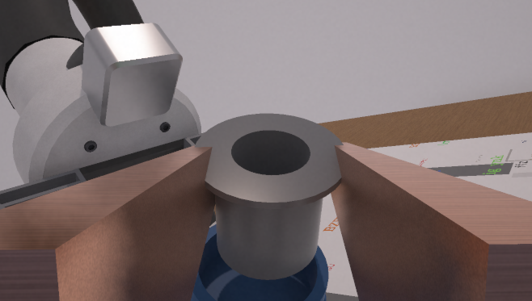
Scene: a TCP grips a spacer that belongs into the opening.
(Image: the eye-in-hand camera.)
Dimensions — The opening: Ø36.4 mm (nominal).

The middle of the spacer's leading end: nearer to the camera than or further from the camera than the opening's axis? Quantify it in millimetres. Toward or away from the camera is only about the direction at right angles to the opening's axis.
5.4 mm further
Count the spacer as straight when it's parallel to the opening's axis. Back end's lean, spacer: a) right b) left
b
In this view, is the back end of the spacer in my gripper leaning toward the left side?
Yes
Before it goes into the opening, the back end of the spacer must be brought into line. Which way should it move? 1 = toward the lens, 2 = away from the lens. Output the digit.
2
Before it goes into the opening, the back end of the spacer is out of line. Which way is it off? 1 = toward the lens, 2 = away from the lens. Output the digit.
1
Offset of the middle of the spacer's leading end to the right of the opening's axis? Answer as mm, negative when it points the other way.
1.7
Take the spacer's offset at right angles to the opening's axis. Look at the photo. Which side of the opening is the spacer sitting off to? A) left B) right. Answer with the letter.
B
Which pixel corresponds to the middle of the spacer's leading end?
[267, 238]
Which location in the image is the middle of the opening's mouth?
[258, 263]
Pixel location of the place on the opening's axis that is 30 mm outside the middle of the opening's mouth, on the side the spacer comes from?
[269, 183]
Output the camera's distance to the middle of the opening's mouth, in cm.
13.8 cm
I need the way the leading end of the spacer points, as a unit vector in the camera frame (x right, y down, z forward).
[-0.05, 0.88, 0.48]
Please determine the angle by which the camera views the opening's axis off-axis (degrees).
44
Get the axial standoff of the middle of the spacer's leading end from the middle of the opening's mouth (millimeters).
5.4
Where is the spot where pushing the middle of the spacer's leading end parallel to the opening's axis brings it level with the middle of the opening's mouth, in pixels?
[265, 250]
